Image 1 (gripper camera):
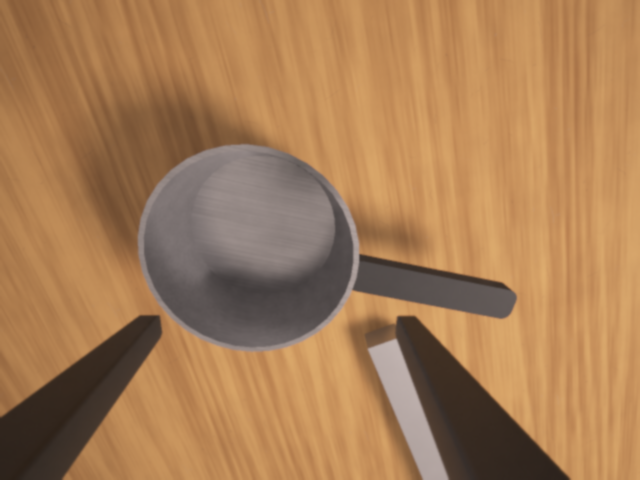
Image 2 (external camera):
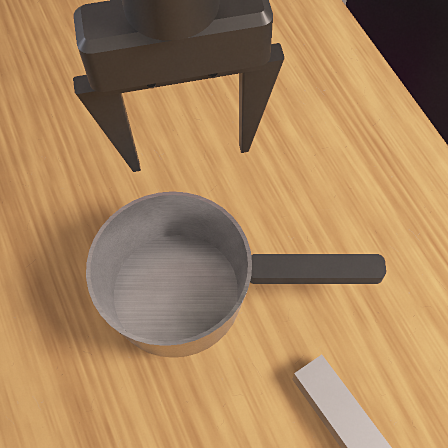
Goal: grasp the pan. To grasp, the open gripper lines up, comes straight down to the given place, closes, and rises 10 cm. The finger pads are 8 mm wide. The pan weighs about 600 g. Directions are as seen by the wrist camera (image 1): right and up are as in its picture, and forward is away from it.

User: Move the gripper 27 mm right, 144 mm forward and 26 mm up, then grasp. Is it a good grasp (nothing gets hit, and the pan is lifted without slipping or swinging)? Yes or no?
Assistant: Yes

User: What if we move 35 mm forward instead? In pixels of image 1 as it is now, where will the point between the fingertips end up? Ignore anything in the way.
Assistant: (289, 304)

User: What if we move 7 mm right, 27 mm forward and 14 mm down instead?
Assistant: (306, 346)
